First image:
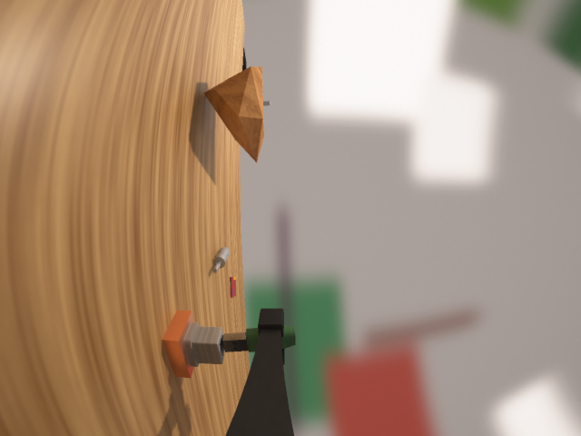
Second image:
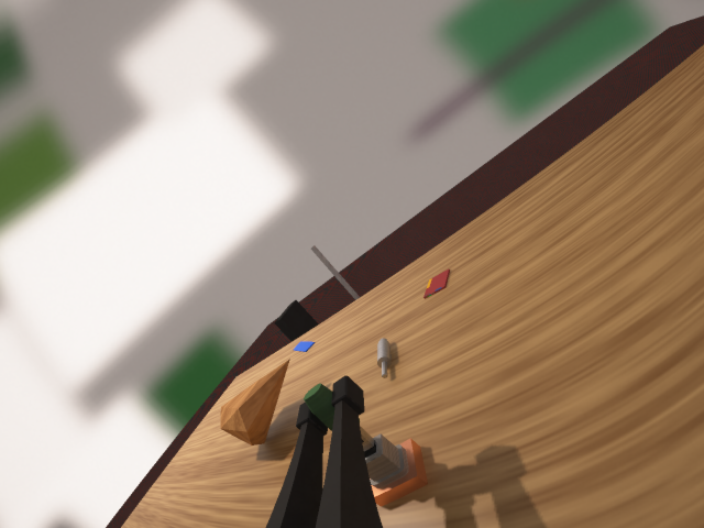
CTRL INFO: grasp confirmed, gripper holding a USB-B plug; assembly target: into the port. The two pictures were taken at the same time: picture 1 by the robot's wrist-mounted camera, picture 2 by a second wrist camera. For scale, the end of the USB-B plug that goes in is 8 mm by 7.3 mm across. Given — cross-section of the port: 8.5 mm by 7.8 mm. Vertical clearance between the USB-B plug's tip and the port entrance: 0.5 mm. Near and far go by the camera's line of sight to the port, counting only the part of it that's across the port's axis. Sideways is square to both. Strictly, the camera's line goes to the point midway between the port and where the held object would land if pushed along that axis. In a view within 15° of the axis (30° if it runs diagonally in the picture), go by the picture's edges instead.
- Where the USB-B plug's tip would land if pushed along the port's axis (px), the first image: (222, 342)
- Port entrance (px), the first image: (222, 345)
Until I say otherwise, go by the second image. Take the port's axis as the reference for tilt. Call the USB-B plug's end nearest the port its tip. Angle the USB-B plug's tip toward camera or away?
away
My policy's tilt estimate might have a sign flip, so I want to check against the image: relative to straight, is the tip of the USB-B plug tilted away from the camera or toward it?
The tip is tilted toward the camera.
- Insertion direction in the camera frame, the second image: [0.65, 0.75, 0.15]
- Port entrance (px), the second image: (368, 450)
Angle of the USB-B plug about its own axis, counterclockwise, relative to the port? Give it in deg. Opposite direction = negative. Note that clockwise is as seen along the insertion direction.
0
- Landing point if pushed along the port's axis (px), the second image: (368, 446)
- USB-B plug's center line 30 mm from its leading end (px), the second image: (322, 401)
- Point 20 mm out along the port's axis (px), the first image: (261, 345)
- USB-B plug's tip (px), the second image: (367, 445)
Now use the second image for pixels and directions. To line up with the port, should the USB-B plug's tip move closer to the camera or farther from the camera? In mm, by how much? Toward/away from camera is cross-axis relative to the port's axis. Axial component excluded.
Closer, 2 mm
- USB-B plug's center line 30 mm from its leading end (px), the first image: (281, 337)
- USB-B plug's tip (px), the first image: (223, 342)
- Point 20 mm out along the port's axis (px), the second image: (338, 425)
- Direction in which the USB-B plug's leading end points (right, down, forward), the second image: [0.65, 0.76, 0.04]
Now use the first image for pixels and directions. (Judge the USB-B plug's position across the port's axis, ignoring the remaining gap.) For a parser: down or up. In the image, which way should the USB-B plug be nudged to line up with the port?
down
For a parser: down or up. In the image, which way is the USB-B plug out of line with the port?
up
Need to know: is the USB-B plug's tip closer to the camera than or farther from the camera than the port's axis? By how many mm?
Farther, 2 mm
